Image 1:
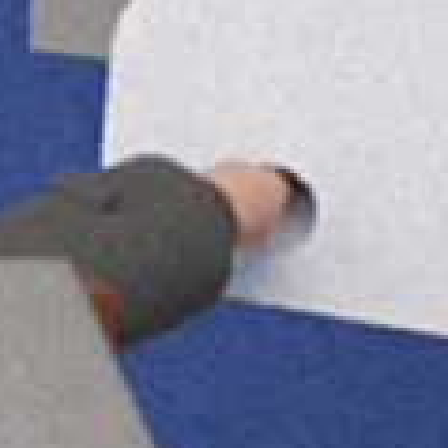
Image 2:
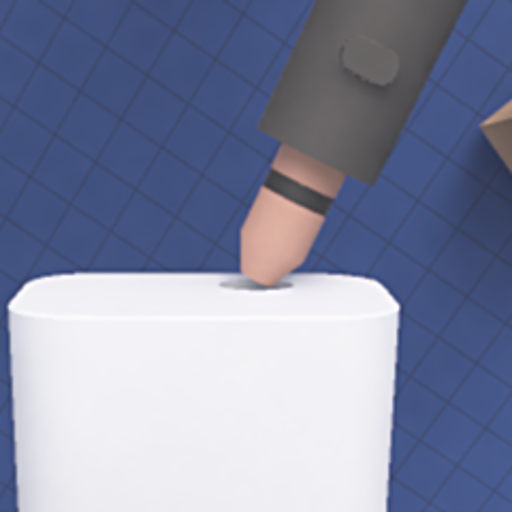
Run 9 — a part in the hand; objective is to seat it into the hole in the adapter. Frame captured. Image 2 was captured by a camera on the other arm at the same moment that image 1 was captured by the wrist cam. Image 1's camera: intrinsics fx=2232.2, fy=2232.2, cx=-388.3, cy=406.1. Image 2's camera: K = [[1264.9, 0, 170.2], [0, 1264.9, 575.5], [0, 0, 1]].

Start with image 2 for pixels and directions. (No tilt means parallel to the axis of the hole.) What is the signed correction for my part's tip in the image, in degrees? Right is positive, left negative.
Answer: 25°
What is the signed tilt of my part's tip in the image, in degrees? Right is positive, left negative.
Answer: -25°
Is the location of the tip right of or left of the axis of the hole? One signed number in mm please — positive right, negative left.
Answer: 0.0
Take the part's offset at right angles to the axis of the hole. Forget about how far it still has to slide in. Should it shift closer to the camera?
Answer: No
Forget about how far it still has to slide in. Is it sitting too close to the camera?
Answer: Yes
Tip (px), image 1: (268, 189)
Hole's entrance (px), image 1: (267, 209)
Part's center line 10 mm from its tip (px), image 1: (169, 233)
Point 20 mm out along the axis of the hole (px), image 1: (198, 341)
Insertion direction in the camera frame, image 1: [0.43, -0.45, 0.78]
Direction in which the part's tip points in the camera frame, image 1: [0.77, -0.33, 0.55]
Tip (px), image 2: (256, 278)
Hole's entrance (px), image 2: (255, 284)
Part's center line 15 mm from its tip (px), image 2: (338, 109)
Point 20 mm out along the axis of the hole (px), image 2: (261, 34)
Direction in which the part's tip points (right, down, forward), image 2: [-0.42, 0.84, 0.34]
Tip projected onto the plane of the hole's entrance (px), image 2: (256, 288)
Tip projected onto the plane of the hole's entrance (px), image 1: (270, 185)
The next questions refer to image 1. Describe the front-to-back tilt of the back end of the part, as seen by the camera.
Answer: Leaning away from the camera
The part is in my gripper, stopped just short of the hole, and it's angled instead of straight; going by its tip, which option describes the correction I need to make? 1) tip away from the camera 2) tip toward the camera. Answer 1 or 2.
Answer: 1
